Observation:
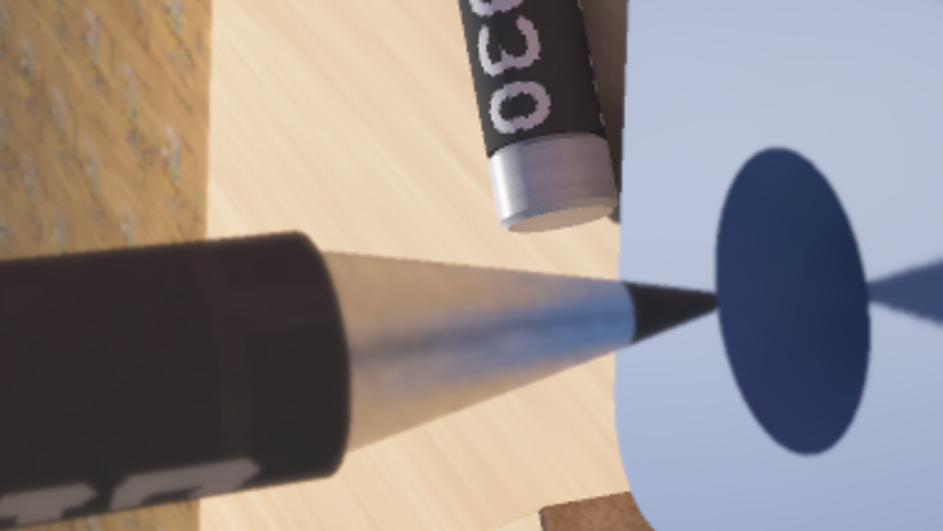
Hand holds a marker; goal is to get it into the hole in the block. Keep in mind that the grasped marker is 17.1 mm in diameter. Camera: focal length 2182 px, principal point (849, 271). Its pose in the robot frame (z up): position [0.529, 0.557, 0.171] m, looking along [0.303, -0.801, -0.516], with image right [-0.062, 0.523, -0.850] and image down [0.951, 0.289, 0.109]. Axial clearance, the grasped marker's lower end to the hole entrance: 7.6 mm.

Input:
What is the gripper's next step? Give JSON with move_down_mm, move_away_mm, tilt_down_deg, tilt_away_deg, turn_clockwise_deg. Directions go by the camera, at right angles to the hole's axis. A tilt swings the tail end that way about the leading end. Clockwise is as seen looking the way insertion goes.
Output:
{"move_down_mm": 0.8, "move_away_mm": 1.9, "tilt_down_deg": 0, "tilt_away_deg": 0, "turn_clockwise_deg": 0}
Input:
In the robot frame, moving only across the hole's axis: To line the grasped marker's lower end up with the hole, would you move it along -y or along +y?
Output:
-y
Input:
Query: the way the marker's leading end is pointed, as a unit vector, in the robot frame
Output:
[0.00, 0.00, -1.00]
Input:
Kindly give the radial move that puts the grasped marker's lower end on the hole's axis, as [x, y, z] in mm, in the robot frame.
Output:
[1.4, -1.5, 0.0]
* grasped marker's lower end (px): (711, 301)
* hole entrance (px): (788, 301)
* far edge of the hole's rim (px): (716, 311)
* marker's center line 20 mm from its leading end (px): (462, 334)
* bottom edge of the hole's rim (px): (808, 456)
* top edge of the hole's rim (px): (767, 147)
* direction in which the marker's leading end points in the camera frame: [0.85, -0.11, 0.52]
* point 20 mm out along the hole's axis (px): (552, 333)
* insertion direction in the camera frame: [0.85, -0.11, 0.52]
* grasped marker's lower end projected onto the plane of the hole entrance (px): (798, 290)
